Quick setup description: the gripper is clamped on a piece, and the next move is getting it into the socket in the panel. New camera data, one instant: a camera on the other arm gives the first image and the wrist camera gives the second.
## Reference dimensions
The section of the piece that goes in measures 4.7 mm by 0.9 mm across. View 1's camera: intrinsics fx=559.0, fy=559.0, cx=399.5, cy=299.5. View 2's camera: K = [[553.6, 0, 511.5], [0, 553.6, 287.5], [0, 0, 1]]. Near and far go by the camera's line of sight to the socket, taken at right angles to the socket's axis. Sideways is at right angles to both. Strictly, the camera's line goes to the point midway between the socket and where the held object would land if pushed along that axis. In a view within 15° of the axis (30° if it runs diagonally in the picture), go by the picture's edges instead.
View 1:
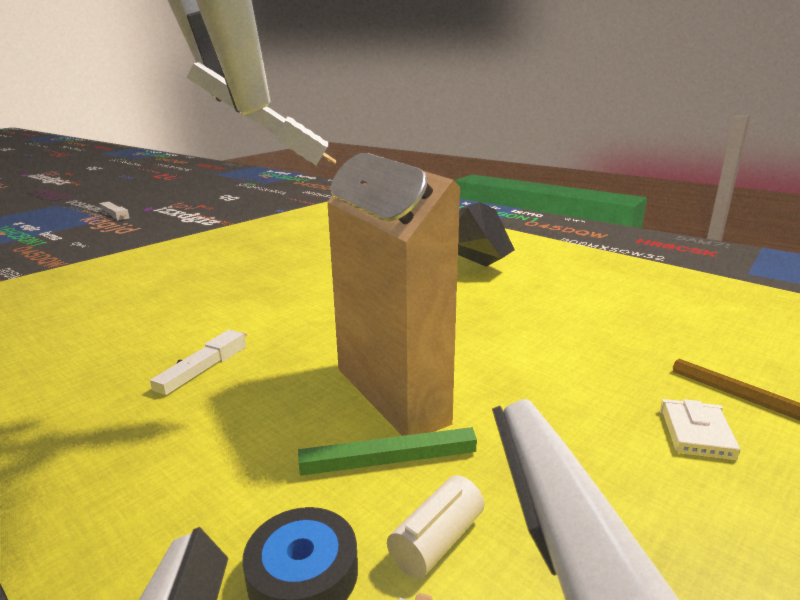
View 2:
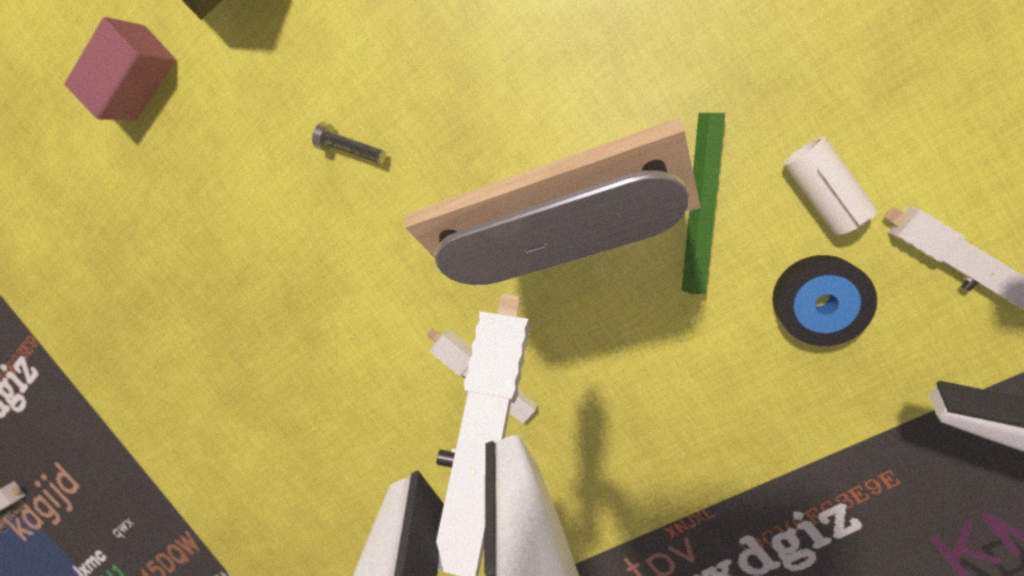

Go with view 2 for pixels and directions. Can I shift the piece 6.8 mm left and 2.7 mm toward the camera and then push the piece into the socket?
No. That move goes the wrong way. Tilt the piece's rear end 16° right and 13° toward the camera, pivoting on its tip. Roll it 18° counterclockwise, as seen from its rear end. Shift the piece 6.8 mm right and 2.7 mm toward the camera. Then slide it straight in.
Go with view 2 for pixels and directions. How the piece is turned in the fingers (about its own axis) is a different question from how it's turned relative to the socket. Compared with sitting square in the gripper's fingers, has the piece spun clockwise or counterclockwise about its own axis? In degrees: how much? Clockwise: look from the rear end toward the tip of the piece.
clockwise, 13°
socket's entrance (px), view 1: (363, 182)
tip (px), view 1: (335, 162)
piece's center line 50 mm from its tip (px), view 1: (213, 83)
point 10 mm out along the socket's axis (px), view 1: (345, 165)
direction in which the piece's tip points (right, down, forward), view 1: [0.82, 0.48, 0.31]
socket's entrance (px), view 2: (535, 248)
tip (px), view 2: (510, 295)
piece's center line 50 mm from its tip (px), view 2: (463, 530)
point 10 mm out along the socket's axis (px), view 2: (539, 284)
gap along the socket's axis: 10.5 mm
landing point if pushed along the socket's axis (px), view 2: (507, 257)
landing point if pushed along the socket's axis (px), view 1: (354, 180)
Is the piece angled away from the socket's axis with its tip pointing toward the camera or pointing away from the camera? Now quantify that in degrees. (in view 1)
toward, 18°
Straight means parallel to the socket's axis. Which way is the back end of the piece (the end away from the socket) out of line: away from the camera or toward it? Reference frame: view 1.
Away from the camera
